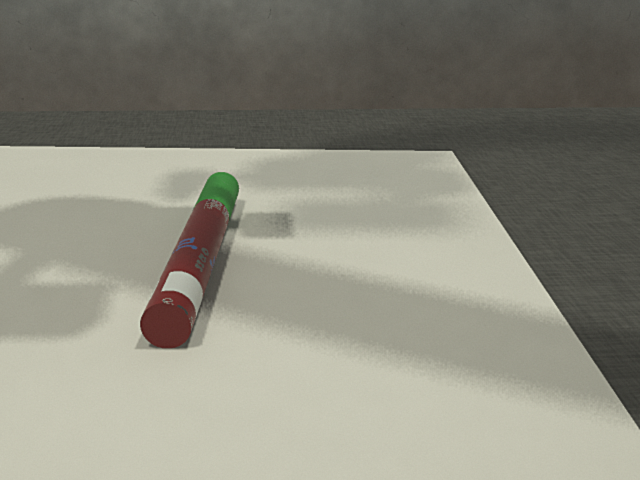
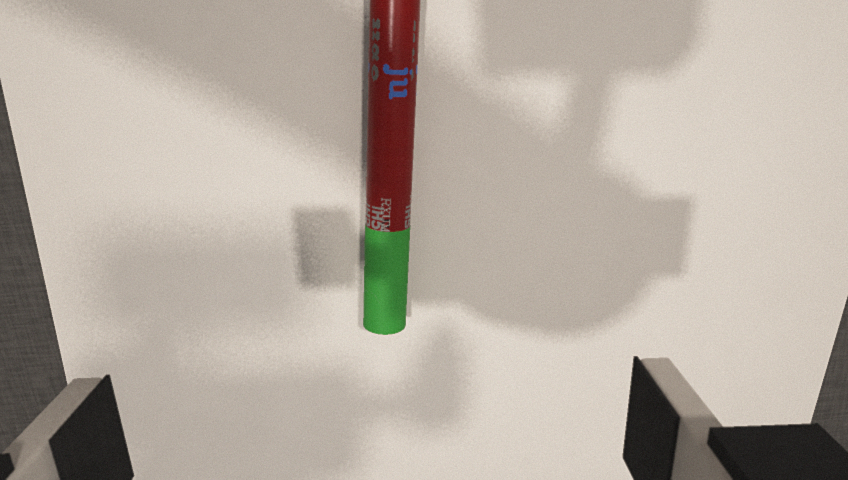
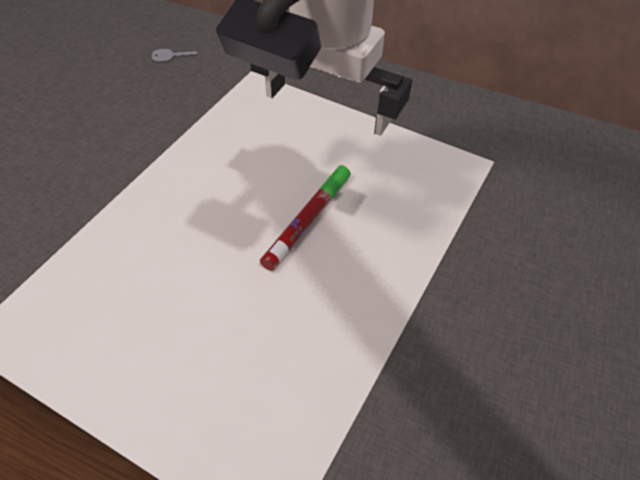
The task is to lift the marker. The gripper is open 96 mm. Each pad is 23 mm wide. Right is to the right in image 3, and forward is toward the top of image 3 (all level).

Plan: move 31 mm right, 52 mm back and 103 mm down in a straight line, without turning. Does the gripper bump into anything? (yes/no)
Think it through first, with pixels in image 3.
Path of the gripper's tip: (327, 108) to (358, 231)
Height above the table: 113 mm to 10 mm
After 113 mm, a finger hits the marker at (316, 199).
Answer: yes
